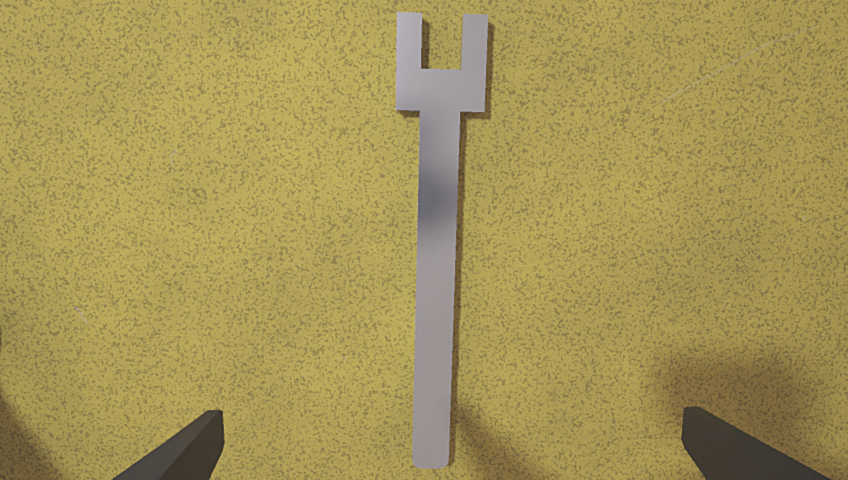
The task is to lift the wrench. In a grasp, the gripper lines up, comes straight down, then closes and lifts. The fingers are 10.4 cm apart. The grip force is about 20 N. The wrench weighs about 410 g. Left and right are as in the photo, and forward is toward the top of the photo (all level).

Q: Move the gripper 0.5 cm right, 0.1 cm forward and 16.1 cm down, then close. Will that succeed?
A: Yes.
